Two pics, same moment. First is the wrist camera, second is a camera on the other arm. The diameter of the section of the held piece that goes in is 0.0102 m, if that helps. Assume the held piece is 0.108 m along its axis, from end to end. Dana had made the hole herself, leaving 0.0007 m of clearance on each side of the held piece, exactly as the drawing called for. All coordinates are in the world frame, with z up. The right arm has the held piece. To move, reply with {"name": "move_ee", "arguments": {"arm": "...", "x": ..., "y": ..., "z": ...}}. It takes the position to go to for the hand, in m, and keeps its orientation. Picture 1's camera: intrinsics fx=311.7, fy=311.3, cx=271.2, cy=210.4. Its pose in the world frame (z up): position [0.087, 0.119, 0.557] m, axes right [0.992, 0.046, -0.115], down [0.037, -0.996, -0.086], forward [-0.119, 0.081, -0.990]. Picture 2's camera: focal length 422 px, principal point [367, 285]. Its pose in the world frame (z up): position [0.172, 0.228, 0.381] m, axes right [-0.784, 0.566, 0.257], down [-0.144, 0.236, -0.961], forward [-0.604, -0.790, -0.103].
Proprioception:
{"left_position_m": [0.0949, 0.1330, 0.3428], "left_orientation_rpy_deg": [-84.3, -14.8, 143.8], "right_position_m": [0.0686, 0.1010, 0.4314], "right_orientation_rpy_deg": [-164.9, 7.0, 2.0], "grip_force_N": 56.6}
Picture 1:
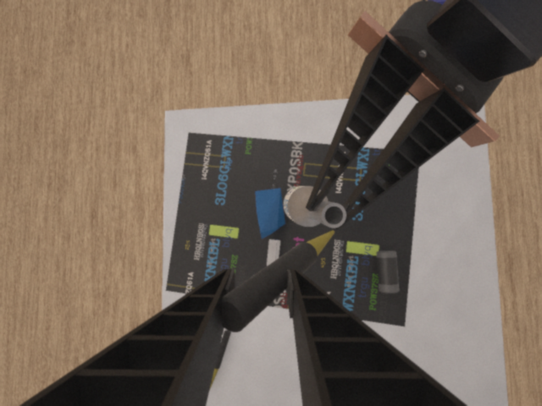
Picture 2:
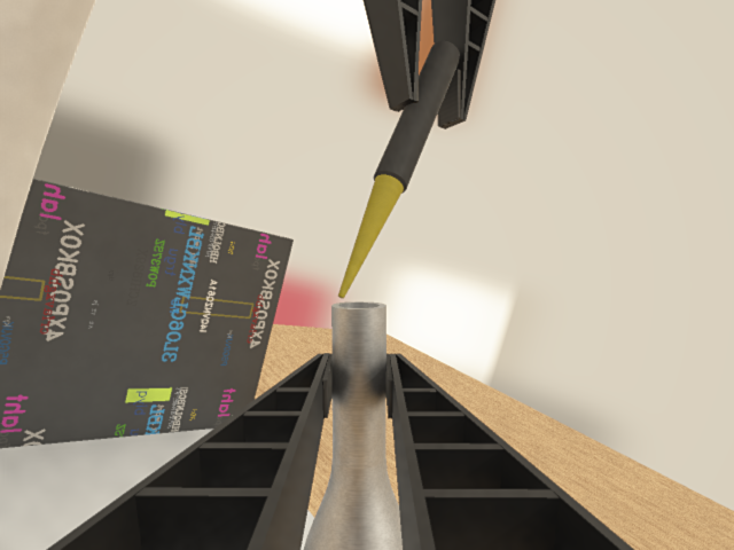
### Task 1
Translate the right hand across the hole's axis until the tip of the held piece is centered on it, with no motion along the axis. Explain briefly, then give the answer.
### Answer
Now at [0.0686, 0.1010, 0.4314]
Move by [0.0005, 0.0100, 0.0015]
x: 0.0686 + 0.0005 = 0.0691
y: 0.1010 + 0.0100 = 0.1110
z: 0.4314 + 0.0015 = 0.4329
Answer: {"name": "move_ee", "arguments": {"arm": "right", "x": 0.0691, "y": 0.1110, "z": 0.4329}}
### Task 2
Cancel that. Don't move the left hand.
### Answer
{"name": "move_ee", "arguments": {"arm": "left", "x": 0.0949, "y": 0.1330, "z": 0.3428}}
